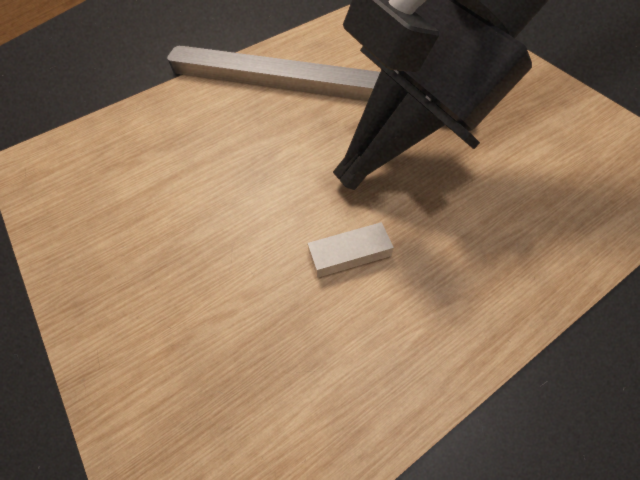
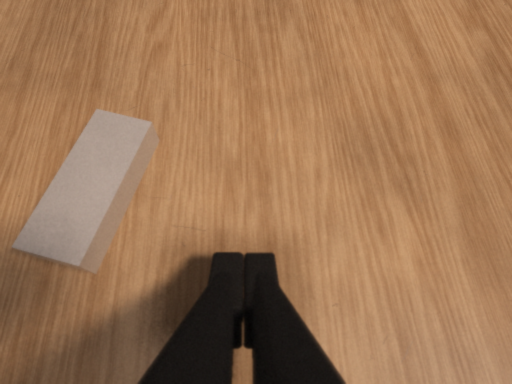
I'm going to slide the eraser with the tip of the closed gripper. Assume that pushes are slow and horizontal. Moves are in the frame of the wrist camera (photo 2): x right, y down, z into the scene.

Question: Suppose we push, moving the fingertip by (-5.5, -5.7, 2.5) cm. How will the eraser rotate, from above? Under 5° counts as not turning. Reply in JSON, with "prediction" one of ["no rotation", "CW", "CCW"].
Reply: {"prediction": "CCW"}

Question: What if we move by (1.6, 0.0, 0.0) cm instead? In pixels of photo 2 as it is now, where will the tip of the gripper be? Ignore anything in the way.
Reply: (293, 270)
